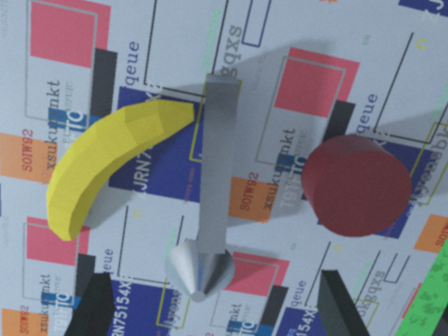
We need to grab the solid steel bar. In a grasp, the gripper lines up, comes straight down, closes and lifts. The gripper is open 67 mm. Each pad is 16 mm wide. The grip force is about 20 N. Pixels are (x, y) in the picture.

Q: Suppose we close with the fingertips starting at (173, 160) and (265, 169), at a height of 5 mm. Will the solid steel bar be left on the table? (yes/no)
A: no
